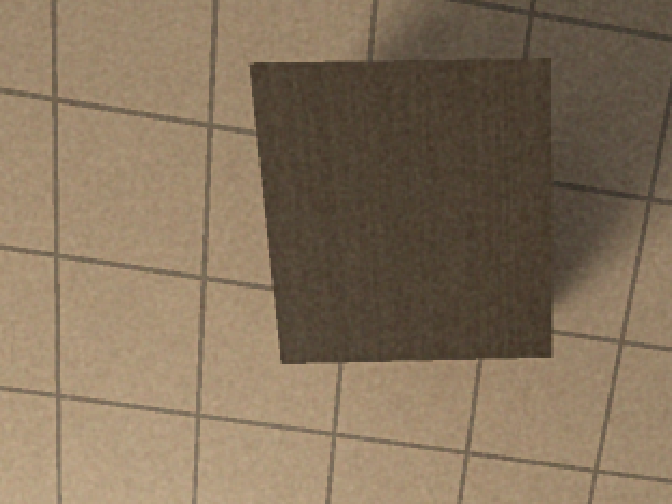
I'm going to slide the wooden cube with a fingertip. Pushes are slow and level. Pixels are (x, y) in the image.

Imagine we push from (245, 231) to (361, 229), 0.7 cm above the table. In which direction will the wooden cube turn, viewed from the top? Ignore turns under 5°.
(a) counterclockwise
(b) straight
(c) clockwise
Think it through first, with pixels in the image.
In the image, it goes mostly right.
The center of mass is at (422, 225). Projected to the push's height, it's at (429, 228).
The push's line passes through the center of mass.
Pushing right, through the center of mass, slides it with almost no turn.
Answer: b
